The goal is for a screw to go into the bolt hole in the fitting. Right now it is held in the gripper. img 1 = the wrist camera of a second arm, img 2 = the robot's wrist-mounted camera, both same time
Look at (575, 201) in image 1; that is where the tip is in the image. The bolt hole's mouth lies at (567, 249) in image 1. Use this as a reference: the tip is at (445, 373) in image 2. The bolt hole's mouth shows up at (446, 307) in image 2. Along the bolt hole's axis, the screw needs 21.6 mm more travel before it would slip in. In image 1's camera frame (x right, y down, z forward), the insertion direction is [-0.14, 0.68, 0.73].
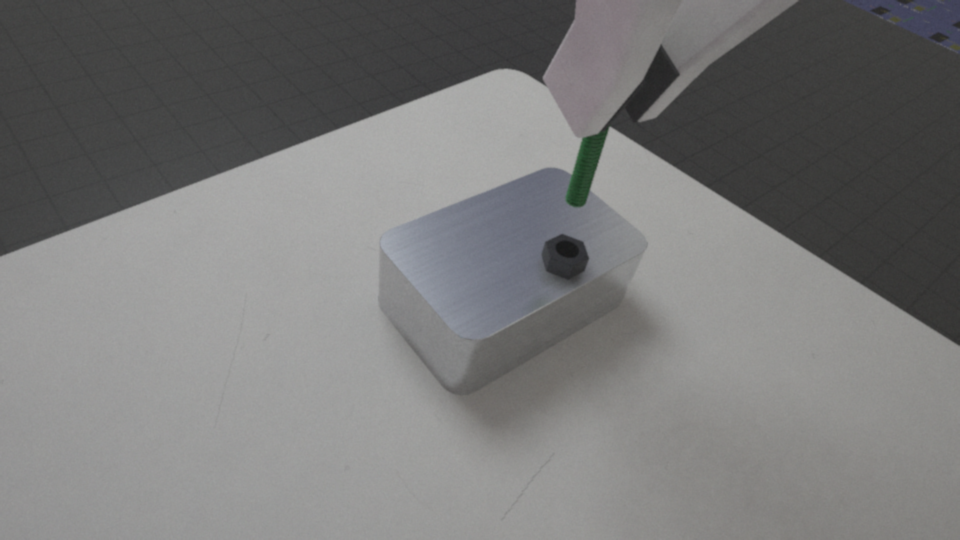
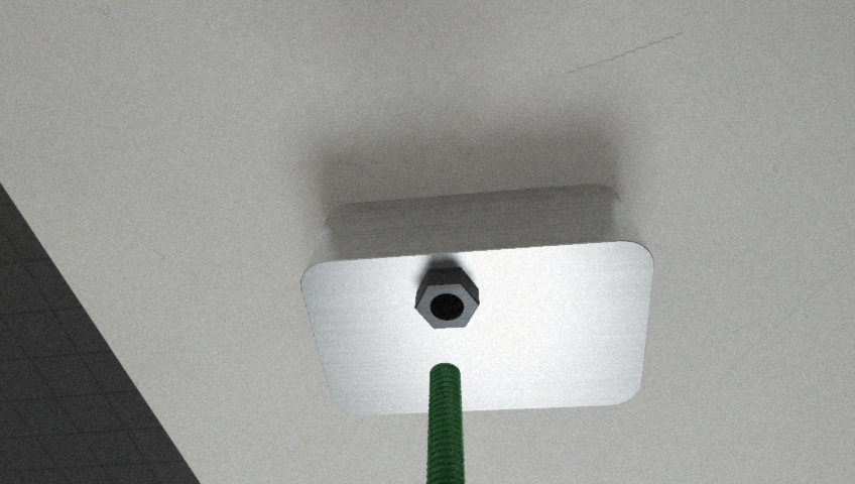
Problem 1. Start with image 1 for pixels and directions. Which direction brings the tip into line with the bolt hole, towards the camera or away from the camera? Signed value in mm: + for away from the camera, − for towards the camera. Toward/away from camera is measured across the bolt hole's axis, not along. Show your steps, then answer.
Image 1: tip at (575, 201), bolt hole at (567, 249)
Image 2: tip at (445, 373), bolt hole at (446, 307)
Let g be the gap along the axis, d the offset away from image 1's camera, and s the offset to the right in image 1
s ≈ -2.7 mm
In image 1 it looks 17.6 mm out along the axis: 0.74 g + 0.67 d + 0.01 s = 17.6
In image 2 it looks -0.1 mm across the axis (right is positive): -0.75 d - 0.66 s = -0.1
Solving: g = 21.5 mm, d = 2.5 mm
So: -2.5
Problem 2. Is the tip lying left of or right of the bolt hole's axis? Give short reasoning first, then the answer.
Tip at (575, 201), bolt hole at (567, 249)
Gap along the axis ≈ 21.6 mm
Pushed straight in, it lands at (561, 243)
Its miss has a component of 7.0 px left
Scale that way ≈ 2.58 px/mm
Offset = 7.0 / 2.58 = 2.7 mm
So: Left
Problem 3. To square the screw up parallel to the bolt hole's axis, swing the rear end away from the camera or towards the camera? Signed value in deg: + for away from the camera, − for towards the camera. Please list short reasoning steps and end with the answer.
Tip at (575, 201)
20 mm back along its center line: (588, 156)
If it were straight, that would be at (589, 156)
The difference has a component of 0.6 px towards the camera
At about 1.66 px/mm, that's 0.6 / 1.66 = 0.4 mm
Its rear end leans asin(0.4 / 20) = 1° that way, so its tip points away from the camera
So: 1
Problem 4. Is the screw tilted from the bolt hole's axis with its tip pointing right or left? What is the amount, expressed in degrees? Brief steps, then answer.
Tip at (575, 201)
20 mm back along its center line: (588, 156)
If it were straight, that would be at (589, 156)
The difference has a component of 0.9 px left
At about 2.94 px/mm, that's 0.9 / 2.94 = 0.3 mm
Its rear end leans asin(0.3 / 20) = 1° that way, so its tip points right
So: 1° right
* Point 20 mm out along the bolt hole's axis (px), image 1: (580, 210)
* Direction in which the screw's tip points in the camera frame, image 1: [-0.12, 0.67, 0.74]
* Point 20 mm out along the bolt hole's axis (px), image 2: (445, 357)
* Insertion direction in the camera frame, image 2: [0.05, -0.50, 0.86]
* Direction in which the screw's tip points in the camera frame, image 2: [0.03, -0.50, 0.87]
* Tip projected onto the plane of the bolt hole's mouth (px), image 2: (446, 317)
